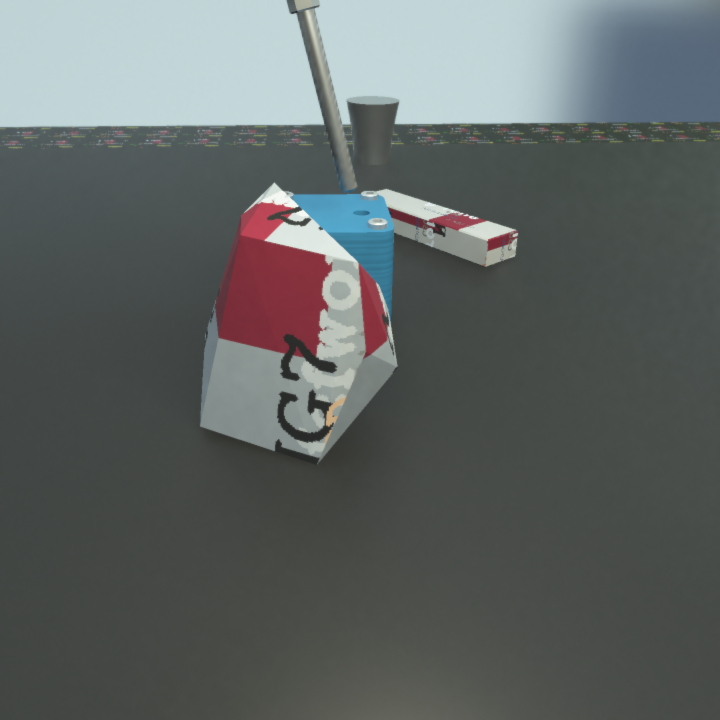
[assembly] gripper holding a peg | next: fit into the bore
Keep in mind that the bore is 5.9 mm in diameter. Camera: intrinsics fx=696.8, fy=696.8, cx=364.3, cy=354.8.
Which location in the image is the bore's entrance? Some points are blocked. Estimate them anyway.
(361, 212)

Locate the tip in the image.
(349, 190)

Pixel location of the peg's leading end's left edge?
(344, 192)

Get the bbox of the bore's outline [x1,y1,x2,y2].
[353, 210, 370, 215]

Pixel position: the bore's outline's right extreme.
(370, 212)

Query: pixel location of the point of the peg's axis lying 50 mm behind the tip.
(310, 32)

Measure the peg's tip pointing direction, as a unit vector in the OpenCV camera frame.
[0.23, 0.87, 0.43]

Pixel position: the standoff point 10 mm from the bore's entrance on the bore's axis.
(361, 184)

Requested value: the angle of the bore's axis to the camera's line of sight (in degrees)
72.8 degrees

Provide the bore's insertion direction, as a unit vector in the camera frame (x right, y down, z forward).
[-0.01, 0.88, 0.48]

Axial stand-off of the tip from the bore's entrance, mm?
8.3 mm

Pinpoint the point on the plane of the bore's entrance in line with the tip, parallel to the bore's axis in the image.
(349, 214)

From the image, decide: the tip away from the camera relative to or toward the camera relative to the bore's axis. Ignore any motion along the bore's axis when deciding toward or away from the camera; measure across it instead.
toward

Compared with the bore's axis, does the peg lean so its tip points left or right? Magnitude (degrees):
right, 14.1 degrees
